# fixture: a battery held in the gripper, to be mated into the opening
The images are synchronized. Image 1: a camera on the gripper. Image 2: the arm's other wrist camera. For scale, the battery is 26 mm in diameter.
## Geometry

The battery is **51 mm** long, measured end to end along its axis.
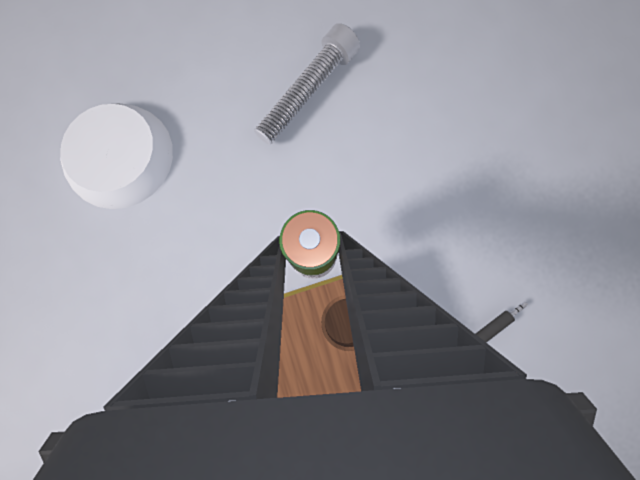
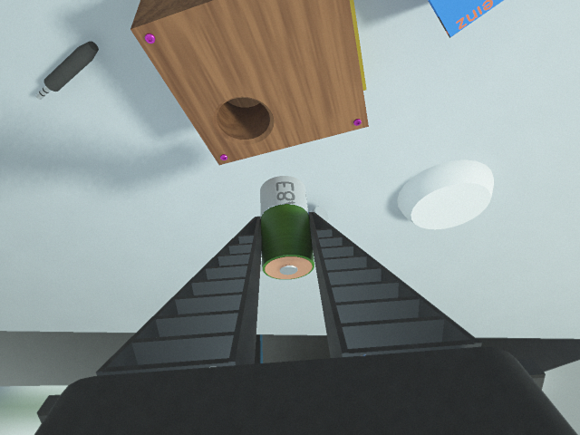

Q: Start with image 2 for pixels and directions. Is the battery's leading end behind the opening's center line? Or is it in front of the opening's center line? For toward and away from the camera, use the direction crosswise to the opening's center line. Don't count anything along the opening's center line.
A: Behind

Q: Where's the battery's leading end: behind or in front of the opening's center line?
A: Behind

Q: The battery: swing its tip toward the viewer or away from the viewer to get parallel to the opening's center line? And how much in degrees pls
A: 0 degrees
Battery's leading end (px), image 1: (313, 254)
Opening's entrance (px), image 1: (348, 322)
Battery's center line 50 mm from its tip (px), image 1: (309, 239)
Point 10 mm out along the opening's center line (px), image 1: (349, 323)
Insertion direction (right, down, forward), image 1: [0.02, 0.17, 0.98]
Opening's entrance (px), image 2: (243, 122)
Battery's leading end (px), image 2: (282, 190)
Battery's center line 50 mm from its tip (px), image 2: (288, 268)
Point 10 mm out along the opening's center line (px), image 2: (243, 135)
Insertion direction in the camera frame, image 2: [-0.06, -0.81, 0.58]
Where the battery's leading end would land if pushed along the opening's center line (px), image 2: (281, 170)
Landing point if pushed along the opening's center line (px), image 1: (313, 258)

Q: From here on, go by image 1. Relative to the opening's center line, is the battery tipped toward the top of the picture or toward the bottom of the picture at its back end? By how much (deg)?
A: 0 degrees
